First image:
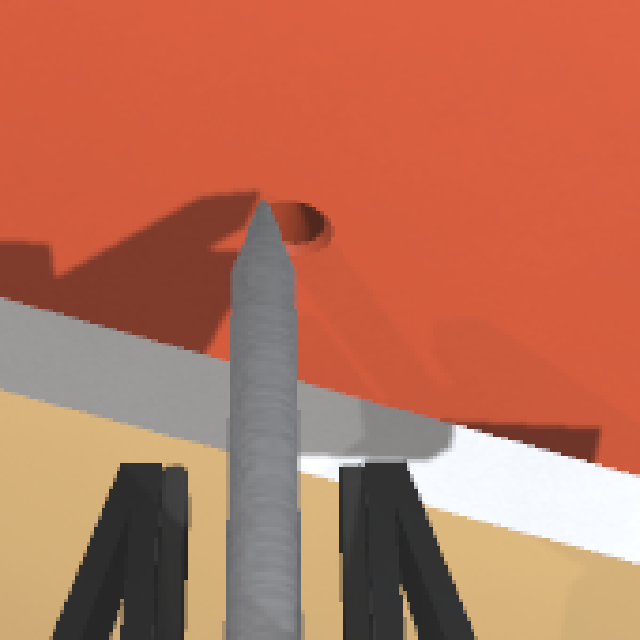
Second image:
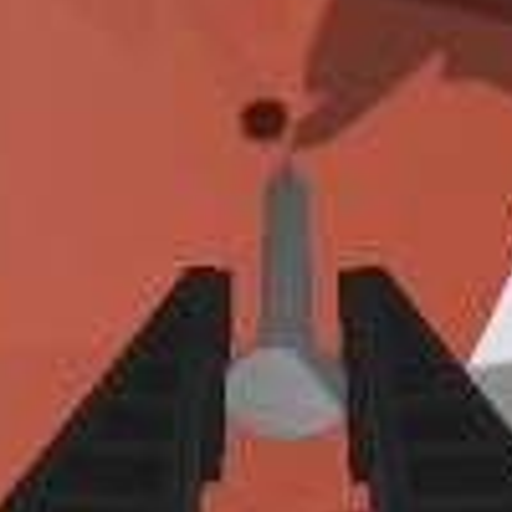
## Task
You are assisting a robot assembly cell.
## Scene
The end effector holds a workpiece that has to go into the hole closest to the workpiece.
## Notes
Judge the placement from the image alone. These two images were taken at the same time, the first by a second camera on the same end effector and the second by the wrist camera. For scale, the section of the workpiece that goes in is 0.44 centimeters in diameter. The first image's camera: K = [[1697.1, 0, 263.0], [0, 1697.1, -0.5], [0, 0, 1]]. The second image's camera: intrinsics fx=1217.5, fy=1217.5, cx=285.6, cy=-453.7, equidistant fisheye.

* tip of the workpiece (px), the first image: (263, 203)
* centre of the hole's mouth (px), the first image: (291, 229)
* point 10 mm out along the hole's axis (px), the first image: (279, 340)
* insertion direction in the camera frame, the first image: [0.10, -0.65, 0.75]
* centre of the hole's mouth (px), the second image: (266, 121)
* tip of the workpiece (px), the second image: (286, 159)
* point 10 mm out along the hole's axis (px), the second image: (275, 166)
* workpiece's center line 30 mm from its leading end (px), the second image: (286, 327)
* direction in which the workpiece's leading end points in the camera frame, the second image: [0.00, 0.00, 1.00]
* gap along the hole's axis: 1.3 mm
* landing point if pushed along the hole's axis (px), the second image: (284, 154)
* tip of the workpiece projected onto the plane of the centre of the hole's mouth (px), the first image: (265, 189)
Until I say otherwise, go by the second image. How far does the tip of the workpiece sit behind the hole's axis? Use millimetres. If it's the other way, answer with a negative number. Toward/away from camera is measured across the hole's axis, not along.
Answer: 4.3
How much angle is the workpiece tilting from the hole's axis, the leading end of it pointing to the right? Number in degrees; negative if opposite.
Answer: 6
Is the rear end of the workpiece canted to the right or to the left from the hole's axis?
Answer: left
